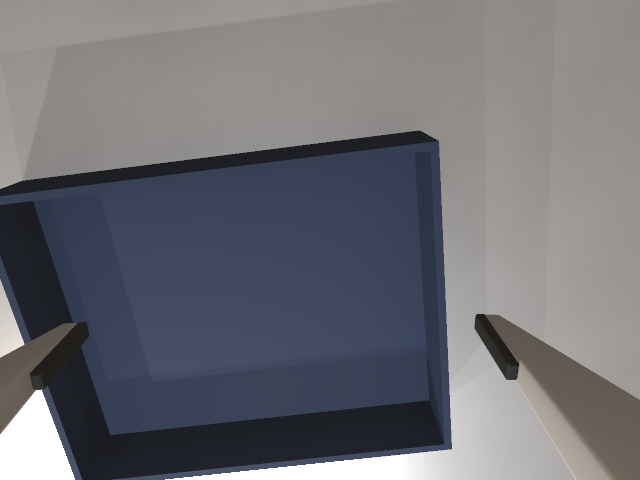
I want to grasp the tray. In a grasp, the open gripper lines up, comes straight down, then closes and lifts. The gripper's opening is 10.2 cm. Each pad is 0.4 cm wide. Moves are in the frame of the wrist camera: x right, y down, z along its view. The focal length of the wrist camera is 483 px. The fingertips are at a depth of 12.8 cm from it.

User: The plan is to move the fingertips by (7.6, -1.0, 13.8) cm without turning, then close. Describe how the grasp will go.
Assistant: It's held firmly, and lifts cleanly.
